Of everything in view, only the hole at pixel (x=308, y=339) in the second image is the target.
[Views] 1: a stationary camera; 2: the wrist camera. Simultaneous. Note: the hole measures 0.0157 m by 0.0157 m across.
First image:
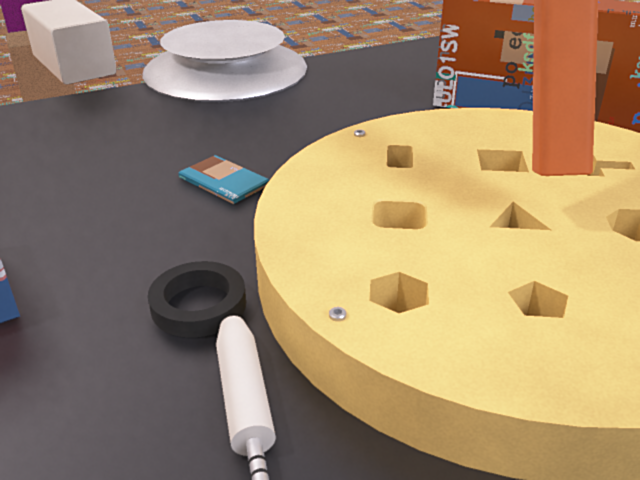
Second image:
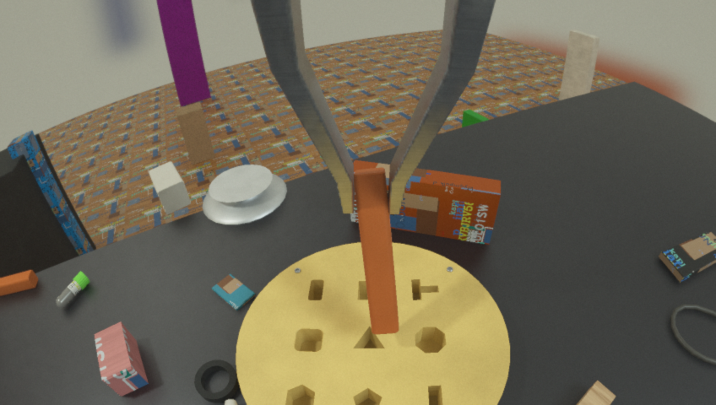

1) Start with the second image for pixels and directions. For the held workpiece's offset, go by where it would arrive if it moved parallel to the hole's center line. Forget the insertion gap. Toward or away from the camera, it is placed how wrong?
Too much toward the camera

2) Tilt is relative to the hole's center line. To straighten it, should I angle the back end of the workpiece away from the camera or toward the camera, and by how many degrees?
Toward the camera, 23 degrees

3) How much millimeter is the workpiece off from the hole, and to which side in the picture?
43.4 mm to the right

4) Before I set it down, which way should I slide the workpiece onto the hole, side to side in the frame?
Left

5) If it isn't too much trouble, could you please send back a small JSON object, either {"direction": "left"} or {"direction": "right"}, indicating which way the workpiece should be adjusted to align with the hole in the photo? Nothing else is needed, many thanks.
{"direction": "left"}
